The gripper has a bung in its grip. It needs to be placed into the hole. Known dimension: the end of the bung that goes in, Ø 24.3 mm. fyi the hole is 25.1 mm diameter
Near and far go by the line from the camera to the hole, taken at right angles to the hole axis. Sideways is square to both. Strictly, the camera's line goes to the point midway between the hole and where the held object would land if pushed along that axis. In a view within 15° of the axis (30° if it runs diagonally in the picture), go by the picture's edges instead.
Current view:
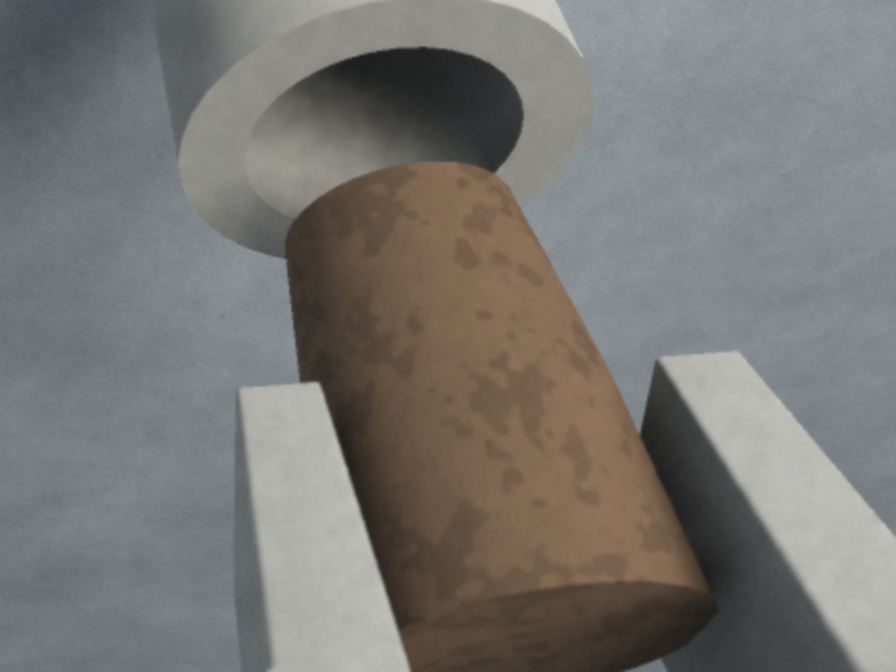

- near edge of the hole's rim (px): (355,56)
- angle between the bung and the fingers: 20°

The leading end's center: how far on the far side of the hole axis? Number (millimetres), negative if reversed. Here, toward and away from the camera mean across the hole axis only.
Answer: 3

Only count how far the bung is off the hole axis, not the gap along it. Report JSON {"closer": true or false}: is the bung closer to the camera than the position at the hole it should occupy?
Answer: {"closer": false}
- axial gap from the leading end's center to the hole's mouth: 7 mm
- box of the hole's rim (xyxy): [244, 47, 522, 227]
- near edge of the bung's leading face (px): (379,169)
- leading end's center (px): (398,229)

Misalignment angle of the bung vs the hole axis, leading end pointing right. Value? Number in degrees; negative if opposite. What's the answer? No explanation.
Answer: -1

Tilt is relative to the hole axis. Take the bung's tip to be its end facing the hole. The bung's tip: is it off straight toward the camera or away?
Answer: Toward, by 4°.

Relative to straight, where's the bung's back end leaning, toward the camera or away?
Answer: It's leaning away from the camera.
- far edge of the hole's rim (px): (405,220)
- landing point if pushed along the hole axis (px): (379,167)
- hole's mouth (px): (382,143)
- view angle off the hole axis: 52°
